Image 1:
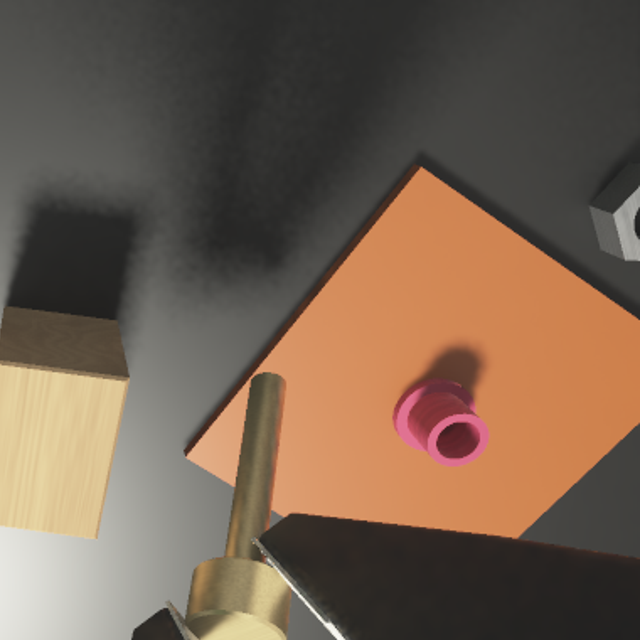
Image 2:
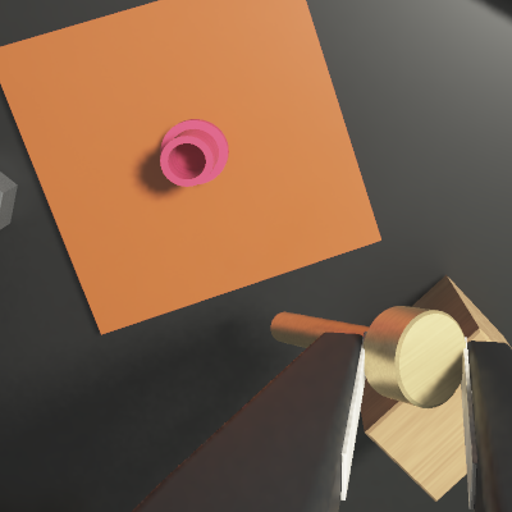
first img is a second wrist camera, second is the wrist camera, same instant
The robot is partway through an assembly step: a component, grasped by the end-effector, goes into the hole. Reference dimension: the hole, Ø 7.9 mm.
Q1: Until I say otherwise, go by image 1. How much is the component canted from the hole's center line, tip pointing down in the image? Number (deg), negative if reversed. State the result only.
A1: -30
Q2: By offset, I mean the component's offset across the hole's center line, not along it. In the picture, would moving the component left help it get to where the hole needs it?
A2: No
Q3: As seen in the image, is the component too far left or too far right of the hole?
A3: Too far left
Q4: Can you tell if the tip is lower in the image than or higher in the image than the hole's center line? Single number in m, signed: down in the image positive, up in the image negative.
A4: -0.0130
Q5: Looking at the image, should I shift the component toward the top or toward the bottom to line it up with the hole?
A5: Shift it toward the bottom of the image.
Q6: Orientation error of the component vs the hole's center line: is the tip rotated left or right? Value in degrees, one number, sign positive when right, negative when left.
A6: 12
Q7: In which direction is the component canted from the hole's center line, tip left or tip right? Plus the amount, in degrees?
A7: 12° right
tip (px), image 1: (268, 383)
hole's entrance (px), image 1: (458, 440)
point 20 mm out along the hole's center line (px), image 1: (504, 489)
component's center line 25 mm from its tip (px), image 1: (252, 498)
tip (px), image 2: (283, 326)
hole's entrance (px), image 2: (186, 161)
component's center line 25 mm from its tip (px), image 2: (347, 340)
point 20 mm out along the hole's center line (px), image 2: (170, 180)
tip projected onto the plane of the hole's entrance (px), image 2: (284, 314)
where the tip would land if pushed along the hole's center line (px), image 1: (260, 370)
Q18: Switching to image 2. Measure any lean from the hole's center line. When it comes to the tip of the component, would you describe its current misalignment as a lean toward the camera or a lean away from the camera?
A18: Away
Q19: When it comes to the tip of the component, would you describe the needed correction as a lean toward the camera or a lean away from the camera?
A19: Toward
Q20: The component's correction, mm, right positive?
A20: -29.4 mm
